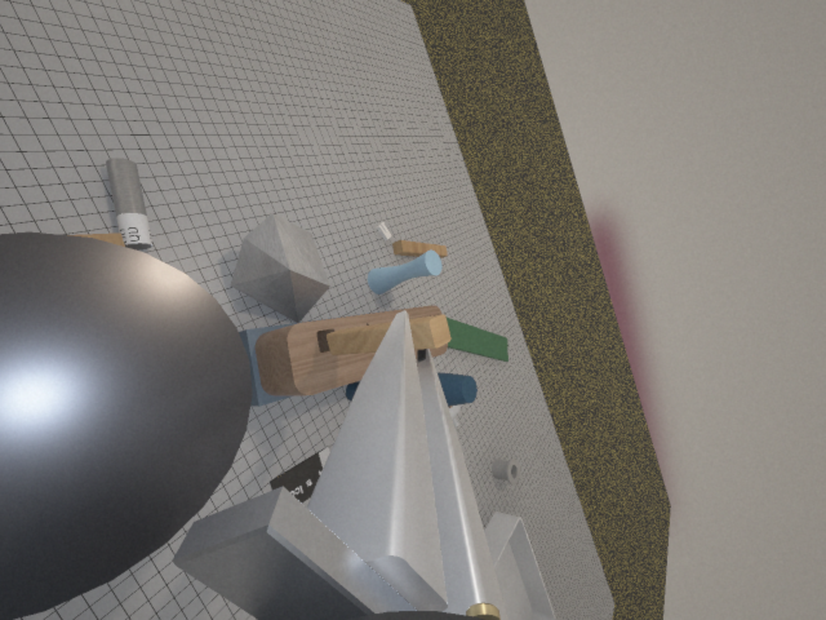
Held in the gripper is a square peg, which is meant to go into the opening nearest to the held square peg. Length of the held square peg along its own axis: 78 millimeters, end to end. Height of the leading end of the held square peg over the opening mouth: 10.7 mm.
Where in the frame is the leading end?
(337, 342)
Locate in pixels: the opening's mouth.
(327, 340)
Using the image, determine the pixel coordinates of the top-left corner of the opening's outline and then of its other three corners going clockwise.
(316, 331), (334, 328), (338, 349), (320, 353)
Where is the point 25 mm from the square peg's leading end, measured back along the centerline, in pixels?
(364, 339)
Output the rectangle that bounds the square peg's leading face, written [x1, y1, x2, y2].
[325, 328, 348, 356]
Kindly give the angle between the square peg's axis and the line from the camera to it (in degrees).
37
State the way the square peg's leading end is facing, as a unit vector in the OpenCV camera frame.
[-0.75, 0.12, 0.65]
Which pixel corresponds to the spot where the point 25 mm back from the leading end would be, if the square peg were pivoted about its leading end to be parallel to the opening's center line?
(363, 337)
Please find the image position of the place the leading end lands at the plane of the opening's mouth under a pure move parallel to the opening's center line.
(327, 343)
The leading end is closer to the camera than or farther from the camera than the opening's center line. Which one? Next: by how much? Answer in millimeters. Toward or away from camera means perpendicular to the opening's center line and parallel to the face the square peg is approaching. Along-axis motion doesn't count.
0.5 mm closer
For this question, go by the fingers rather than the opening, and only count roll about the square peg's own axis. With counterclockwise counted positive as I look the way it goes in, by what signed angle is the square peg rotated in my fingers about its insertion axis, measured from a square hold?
-25°
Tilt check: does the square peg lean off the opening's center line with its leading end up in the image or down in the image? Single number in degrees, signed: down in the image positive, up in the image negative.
-3
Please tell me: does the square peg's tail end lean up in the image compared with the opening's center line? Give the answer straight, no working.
no
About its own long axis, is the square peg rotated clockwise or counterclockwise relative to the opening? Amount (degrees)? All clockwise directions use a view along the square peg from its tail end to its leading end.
8 degrees counterclockwise
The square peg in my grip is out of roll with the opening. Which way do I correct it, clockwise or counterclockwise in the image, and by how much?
Clockwise, by 8°.
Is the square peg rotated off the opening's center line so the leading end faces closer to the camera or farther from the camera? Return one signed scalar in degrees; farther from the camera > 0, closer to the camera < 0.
-1
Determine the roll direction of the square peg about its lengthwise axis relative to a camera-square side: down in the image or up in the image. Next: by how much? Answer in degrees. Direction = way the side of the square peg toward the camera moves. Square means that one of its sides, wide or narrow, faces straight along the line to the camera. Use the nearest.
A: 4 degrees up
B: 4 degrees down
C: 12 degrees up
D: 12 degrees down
D
